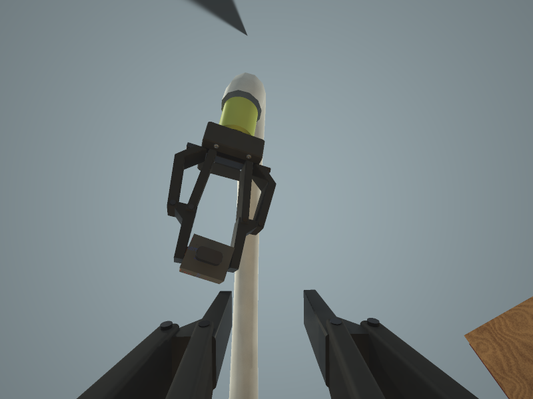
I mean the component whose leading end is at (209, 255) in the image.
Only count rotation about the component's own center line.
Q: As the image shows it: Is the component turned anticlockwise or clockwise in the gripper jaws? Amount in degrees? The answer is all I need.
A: Clockwise, 7.7°
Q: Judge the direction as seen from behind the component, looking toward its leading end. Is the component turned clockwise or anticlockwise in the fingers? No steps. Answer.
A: Anticlockwise
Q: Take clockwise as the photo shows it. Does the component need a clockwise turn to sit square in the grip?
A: No
